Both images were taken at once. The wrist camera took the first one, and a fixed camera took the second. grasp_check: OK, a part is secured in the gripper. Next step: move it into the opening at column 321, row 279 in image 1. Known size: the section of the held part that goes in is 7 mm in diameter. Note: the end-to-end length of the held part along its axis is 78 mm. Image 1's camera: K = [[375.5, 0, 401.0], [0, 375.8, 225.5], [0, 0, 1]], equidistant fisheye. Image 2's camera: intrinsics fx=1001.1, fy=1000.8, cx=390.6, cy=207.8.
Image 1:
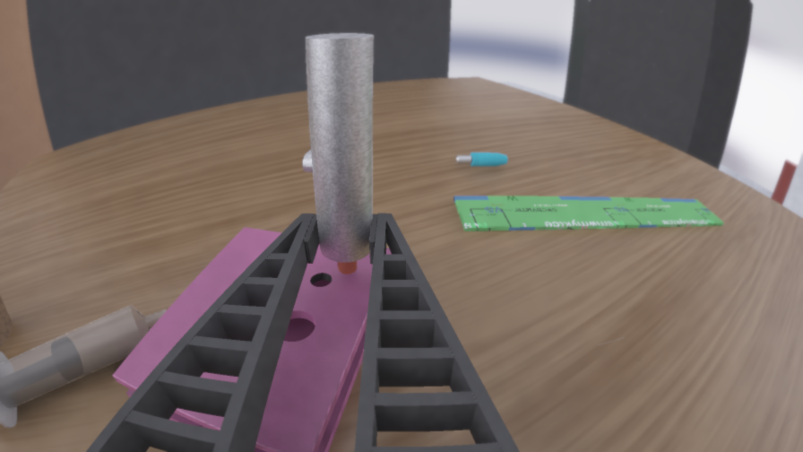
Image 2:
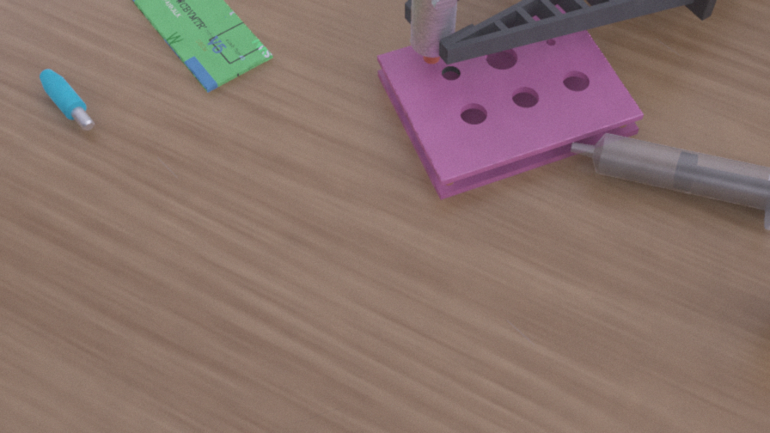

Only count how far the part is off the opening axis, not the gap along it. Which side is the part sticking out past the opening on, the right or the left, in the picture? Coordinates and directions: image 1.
right
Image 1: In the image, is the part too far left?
No
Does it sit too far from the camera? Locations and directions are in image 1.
Yes.
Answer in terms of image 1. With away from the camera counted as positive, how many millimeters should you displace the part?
-1.4 mm
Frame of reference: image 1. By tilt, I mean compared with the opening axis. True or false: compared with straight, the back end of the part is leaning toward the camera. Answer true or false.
true
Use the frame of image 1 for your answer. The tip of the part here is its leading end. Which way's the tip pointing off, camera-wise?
Away from the camera.
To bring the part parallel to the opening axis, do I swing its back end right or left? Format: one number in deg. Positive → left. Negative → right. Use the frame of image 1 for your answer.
+1.0
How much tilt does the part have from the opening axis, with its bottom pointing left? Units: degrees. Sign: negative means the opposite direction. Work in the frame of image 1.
+1.0
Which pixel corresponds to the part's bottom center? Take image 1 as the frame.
(347, 268)
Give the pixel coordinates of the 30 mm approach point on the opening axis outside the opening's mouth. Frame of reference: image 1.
(311, 205)
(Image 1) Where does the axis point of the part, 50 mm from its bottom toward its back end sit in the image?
(341, 133)
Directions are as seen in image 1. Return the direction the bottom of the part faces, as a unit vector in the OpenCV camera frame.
[-0.04, 0.83, 0.55]
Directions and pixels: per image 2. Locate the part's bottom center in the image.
(431, 58)
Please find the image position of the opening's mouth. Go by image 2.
(451, 73)
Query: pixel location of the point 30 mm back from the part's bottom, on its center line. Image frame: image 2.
(434, 5)
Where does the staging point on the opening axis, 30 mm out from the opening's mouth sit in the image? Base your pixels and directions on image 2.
(454, 22)
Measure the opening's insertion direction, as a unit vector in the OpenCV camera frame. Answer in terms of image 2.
[0.01, 0.54, 0.84]
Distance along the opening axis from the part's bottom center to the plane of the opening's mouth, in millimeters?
2.7 mm
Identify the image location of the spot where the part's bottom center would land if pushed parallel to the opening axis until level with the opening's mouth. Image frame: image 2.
(431, 62)
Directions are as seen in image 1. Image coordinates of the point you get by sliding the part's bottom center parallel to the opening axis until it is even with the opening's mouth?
(348, 274)
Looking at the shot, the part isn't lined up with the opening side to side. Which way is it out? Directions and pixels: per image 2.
Left
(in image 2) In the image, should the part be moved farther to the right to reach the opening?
Yes
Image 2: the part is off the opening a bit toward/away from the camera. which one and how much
away, 5.3 mm
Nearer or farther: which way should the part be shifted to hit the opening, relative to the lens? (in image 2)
Nearer
